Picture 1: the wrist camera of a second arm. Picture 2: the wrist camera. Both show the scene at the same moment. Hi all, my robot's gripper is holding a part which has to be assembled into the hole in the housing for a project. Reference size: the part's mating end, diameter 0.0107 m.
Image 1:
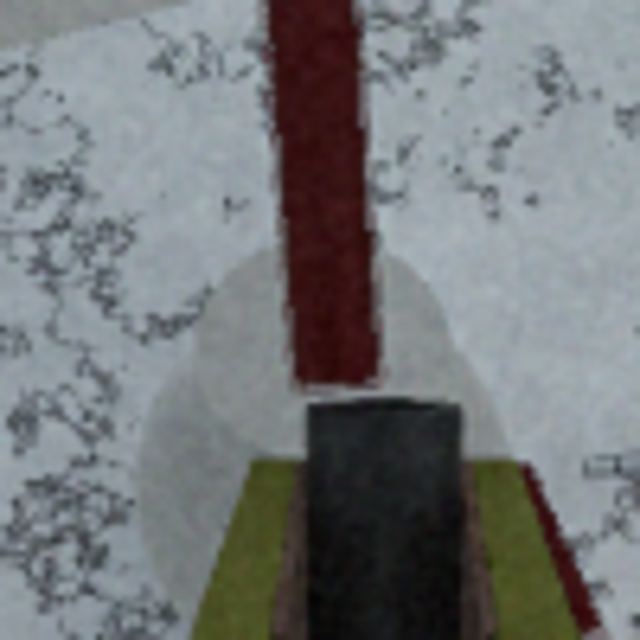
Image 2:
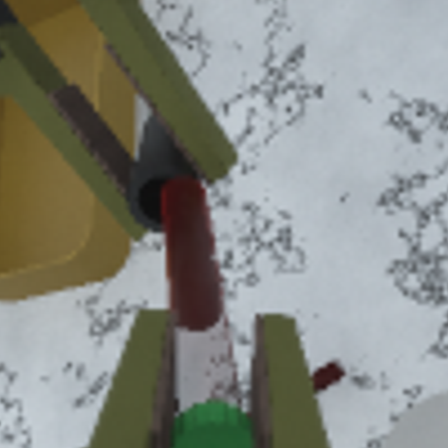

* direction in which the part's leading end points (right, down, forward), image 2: [-0.08, -0.59, 0.80]
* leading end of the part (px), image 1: [337, 390]
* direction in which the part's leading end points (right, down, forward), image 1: [0.06, 0.98, 0.17]
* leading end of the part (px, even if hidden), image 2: [184, 196]
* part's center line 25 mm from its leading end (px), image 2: [189, 245]
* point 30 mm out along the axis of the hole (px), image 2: [153, 258]
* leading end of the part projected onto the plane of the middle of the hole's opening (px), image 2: [184, 193]
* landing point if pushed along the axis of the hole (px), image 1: [337, 404]
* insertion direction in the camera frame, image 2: [0.01, -0.58, 0.82]
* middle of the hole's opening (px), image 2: [162, 200]
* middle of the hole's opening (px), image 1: [384, 406]

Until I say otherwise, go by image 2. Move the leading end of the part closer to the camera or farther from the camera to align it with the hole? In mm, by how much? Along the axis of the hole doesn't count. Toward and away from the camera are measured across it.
2.5 mm farther

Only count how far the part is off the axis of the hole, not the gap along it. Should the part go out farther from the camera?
Yes

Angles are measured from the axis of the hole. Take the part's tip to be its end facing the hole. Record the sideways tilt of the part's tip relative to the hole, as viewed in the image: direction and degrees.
Left, 6°

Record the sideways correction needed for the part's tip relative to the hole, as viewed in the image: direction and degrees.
Right, 6°
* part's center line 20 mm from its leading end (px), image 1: [324, 199]
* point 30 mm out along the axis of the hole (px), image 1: [385, 110]

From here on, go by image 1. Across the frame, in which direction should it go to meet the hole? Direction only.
right

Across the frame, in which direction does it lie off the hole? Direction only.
left
